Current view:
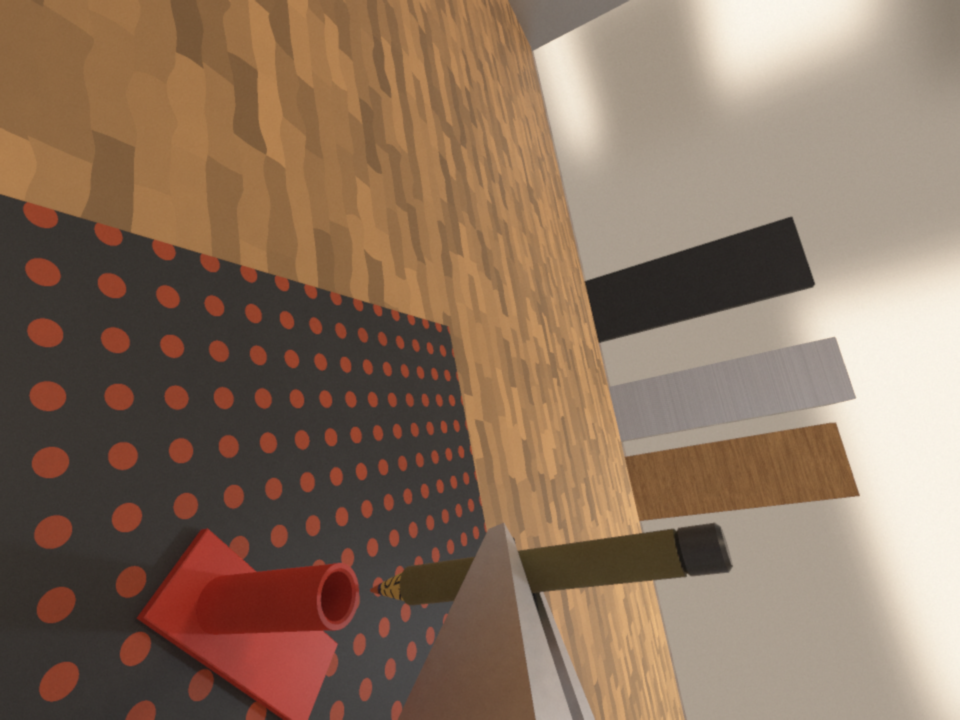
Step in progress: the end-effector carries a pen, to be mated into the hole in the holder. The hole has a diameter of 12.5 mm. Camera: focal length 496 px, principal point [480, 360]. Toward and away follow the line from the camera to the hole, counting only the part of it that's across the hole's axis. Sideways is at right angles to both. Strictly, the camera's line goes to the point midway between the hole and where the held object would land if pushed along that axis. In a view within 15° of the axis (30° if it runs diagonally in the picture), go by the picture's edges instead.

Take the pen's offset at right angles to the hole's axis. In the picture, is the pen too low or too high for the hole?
It's too high in the picture.

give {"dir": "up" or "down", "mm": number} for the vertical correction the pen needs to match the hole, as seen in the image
{"dir": "down", "mm": 1}

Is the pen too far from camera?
Yes

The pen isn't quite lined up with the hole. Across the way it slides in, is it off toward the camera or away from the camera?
away

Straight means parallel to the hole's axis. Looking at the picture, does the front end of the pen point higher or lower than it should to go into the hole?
lower
